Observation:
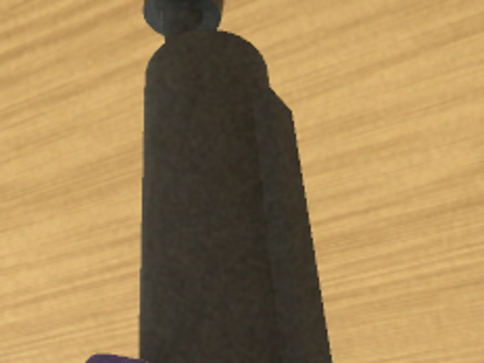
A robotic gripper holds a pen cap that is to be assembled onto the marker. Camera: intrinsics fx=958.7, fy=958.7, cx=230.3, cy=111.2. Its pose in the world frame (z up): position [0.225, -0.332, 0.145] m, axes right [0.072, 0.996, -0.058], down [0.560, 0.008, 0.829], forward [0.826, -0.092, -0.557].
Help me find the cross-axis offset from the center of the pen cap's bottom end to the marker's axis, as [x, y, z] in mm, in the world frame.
[-2.2, -3.7, 0.0]
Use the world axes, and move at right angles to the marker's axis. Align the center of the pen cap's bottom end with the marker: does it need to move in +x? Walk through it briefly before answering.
Move right ≈ -4.0 mm, along [0.16, 0.99, 0.00]
Move away from the camera ≈ -1.5 mm, along [0.99, -0.16, 0.00]
x: -4.0 × 0.16 + -1.5 × 0.99 = -2.1 mm
Answer: No
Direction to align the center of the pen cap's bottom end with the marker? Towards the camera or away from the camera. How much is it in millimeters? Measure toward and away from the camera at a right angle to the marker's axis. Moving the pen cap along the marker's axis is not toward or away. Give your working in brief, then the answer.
Leading end at [206, 78], marker at [178, 46]
Gap along the axis ≈ 3.6 mm
Pushed straight on, it lands at [208, 56]
Its miss has a component of 6.9 px away from the camera
Scale that way ≈ 4.58 px/mm
Offset = 6.9 / 4.58 = 1.5 mm
Answer: 1.5 mm towards
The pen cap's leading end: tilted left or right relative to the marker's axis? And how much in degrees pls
5 degrees left
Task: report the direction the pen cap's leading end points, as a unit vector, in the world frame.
[0.27, -0.13, -0.96]
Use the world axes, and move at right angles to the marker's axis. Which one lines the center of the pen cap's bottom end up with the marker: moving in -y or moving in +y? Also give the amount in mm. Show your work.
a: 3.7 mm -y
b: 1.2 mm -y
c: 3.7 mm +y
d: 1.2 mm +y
Move right ≈ -4.0 mm, along [0.16, 0.99, 0.00]
Move away from the camera ≈ -1.5 mm, along [0.99, -0.16, 0.00]
y: -4.0 × 0.99 + -1.5 × -0.16 = -3.7 mm
Answer: a
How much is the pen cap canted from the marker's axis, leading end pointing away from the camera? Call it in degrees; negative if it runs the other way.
17
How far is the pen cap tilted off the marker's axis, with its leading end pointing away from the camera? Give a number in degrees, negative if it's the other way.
17
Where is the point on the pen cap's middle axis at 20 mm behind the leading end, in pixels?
[212, 185]
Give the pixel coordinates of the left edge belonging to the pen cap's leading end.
[144, 75]
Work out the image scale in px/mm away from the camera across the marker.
4.6
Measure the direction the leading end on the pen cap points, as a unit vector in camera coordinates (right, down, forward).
[-0.05, -0.64, 0.76]
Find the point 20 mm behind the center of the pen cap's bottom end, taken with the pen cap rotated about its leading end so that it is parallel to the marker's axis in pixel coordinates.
[194, 214]
